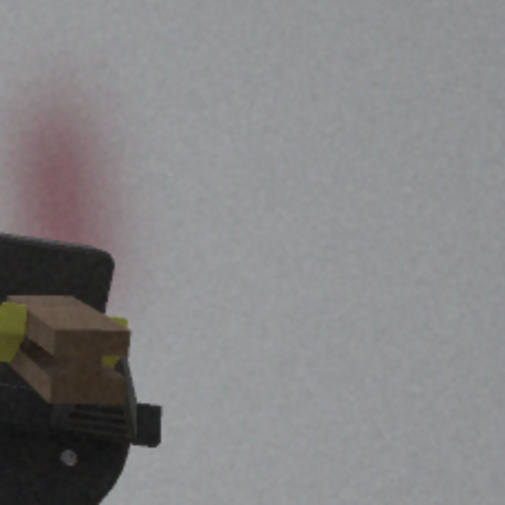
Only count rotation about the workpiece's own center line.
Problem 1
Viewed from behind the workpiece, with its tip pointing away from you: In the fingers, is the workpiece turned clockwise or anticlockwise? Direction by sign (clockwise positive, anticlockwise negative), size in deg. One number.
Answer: 6
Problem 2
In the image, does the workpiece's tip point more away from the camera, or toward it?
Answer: Toward
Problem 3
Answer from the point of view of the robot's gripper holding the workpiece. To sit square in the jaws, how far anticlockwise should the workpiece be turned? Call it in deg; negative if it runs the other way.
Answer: 6
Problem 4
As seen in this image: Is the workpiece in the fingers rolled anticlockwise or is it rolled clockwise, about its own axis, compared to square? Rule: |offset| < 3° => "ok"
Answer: Anticlockwise
